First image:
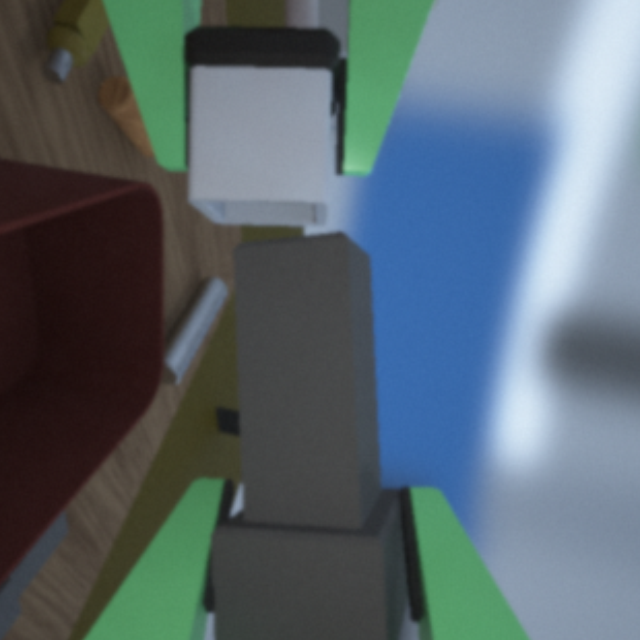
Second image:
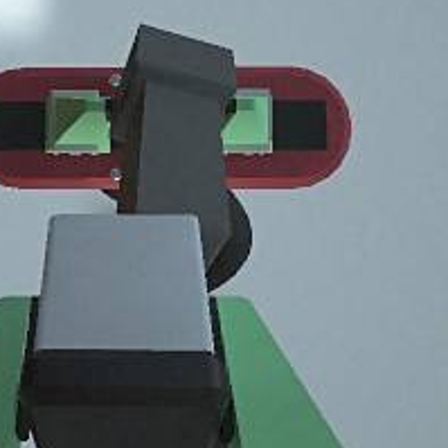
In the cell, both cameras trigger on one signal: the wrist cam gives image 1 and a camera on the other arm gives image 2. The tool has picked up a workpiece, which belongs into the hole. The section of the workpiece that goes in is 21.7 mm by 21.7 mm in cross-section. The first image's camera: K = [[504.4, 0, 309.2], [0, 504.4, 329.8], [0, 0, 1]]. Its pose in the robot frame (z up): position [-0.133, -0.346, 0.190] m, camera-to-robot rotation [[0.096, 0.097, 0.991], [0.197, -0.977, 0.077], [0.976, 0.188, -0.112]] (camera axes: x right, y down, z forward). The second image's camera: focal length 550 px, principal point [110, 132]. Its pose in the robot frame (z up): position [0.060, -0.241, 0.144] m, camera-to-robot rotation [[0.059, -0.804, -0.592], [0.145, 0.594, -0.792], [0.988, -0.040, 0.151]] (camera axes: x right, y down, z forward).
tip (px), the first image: [306, 246]
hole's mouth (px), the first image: [264, 214]
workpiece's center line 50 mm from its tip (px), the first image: [317, 499]
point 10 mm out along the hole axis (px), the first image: [263, 259]
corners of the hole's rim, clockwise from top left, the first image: [203, 202], [312, 205], [314, 224], [224, 221]
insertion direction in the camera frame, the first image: [0.03, -1.00, -0.04]
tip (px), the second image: [167, 254]
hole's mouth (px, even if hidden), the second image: [123, 257]
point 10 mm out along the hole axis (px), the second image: [123, 217]
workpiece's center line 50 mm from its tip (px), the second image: [170, 118]
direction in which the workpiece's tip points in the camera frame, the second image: [-0.09, 0.64, -0.77]
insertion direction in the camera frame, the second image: [-0.02, 0.69, -0.72]
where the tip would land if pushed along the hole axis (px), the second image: [170, 287]
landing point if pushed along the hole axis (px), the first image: [307, 204]

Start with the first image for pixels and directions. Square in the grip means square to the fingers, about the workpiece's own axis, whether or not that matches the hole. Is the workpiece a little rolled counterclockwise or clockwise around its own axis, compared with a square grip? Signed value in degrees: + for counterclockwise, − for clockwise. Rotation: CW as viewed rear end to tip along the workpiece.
16

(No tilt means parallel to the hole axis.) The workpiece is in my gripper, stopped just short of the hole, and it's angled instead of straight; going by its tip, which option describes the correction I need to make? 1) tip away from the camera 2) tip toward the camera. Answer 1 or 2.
2

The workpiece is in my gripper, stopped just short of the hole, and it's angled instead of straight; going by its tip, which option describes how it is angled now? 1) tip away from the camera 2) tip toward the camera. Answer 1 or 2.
1

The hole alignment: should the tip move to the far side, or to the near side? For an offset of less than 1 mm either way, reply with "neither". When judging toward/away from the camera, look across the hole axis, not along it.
far side

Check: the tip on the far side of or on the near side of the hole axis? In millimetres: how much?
near side, 12.4 mm

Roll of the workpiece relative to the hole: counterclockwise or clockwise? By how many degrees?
counterclockwise, 16 deg

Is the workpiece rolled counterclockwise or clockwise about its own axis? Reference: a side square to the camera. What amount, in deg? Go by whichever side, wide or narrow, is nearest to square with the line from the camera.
counterclockwise, 17 deg

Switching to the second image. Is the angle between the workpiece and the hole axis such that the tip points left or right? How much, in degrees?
left, 4 deg

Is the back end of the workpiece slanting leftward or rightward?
It slants rightward.
